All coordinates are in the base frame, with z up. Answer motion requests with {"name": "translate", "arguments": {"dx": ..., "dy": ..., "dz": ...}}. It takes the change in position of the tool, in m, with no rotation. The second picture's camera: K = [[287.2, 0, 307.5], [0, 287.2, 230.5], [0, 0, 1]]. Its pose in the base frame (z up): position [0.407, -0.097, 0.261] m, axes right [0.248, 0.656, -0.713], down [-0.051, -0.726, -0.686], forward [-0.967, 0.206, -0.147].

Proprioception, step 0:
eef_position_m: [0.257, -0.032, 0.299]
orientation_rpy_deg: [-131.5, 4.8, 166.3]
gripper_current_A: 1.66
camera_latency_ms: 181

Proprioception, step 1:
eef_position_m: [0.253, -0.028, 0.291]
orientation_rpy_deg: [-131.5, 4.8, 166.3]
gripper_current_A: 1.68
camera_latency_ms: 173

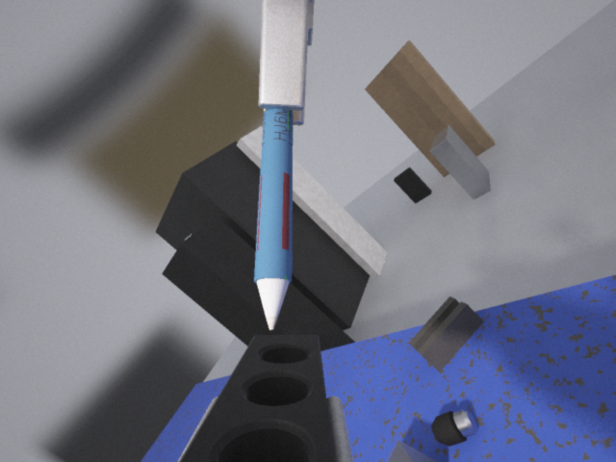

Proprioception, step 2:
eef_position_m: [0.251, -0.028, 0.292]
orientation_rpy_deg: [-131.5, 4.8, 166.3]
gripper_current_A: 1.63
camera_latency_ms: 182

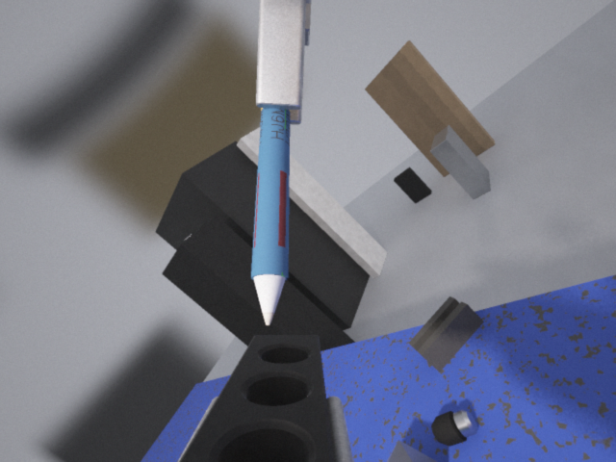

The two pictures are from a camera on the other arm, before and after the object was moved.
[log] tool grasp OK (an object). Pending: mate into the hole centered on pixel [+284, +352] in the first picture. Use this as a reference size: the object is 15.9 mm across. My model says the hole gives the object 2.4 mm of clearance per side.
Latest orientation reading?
[-131.5, 4.8, 166.3]
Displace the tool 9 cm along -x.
{"name": "translate", "arguments": {"dx": -0.090, "dy": 0.000, "dz": 0.000}}
